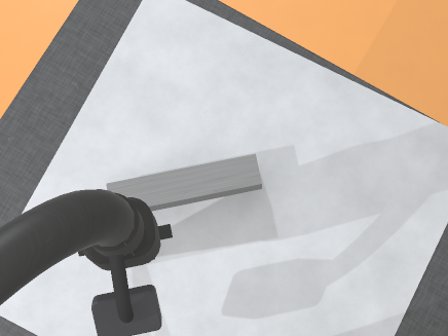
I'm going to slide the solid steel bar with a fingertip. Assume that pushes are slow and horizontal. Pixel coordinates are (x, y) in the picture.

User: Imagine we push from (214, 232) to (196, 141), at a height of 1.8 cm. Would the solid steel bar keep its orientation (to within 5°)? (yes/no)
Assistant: no

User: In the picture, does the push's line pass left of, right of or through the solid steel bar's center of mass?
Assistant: Right of it

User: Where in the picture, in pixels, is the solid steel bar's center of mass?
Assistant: (184, 186)

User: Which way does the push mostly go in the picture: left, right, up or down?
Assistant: up
